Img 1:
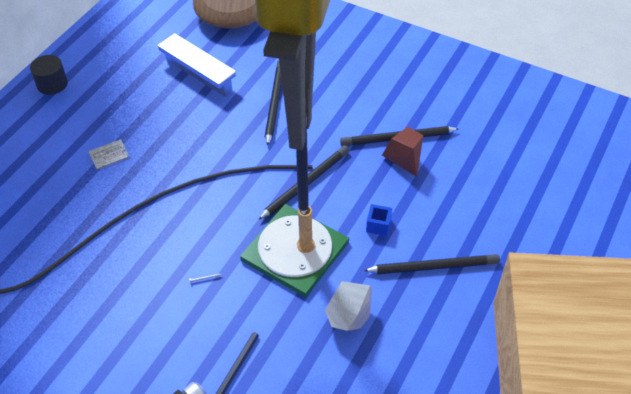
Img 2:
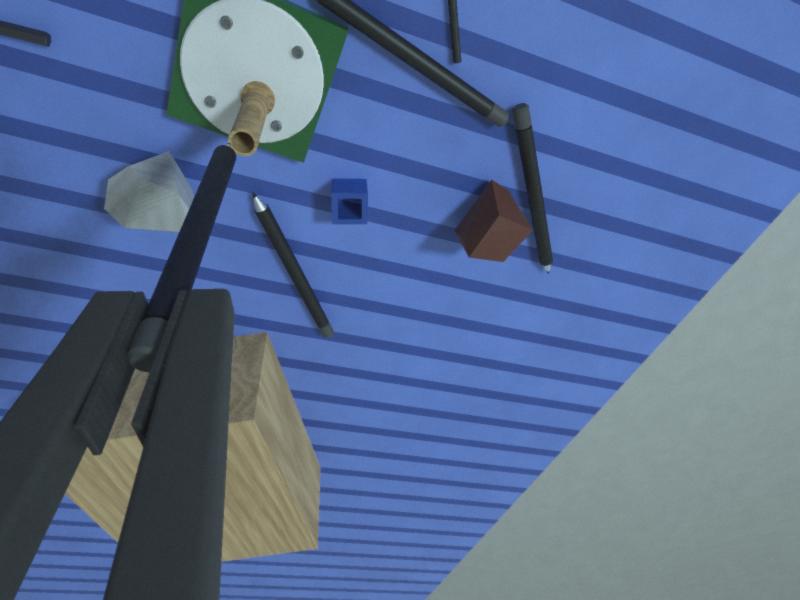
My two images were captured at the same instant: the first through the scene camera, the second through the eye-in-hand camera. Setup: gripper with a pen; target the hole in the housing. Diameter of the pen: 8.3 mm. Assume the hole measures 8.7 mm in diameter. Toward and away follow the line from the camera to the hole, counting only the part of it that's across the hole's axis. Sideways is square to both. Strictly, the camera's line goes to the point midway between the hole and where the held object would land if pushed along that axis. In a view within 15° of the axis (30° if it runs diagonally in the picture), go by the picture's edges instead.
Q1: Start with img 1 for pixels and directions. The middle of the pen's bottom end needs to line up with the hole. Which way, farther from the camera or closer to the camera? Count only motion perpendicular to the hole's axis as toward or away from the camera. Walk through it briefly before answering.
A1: Img 1: leading end at (303, 214), hole at (305, 210)
Img 2: leading end at (229, 144), hole at (243, 142)
Let g be the gap along the axis, d the offset away from img 1's camera, and s the offset to the right in img 1
s ≈ -1.1 mm
In img 1 it looks -3.2 mm out along the axis: 0.61 g + 0.79 d = -3.2
In img 2 it looks 2.4 mm out along the axis: 0.44 g - 0.57 d + 0.69 s = 2.4
Solving: g = 1.0 mm, d = -4.8 mm
Answer: Farther
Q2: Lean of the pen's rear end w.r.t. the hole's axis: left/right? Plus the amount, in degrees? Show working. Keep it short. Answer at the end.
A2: Leading end at (303, 214)
50 mm back along its center line: (302, 173)
If it were straight, that would be at (302, 173)
The difference has a component of 0.0 px right
At about 1.35 px/mm, that's 0.0 / 1.35 = 0.0 mm
Its rear end leans asin(0.0 / 50) = 0° that way
Answer: 0°
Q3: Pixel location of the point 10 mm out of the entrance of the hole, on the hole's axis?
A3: (304, 202)
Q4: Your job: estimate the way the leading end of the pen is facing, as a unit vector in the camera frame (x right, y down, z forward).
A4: [0.01, 0.62, 0.78]
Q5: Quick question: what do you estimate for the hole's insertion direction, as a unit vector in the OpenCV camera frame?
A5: [0.01, 0.62, 0.78]
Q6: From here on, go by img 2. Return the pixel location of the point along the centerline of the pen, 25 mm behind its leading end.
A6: (217, 174)
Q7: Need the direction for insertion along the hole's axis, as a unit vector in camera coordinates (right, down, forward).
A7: [-0.09, -0.65, 0.75]
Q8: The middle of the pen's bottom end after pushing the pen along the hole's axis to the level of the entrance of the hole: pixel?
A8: (229, 142)
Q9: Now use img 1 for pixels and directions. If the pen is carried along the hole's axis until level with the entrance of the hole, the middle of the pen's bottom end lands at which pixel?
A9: (303, 215)
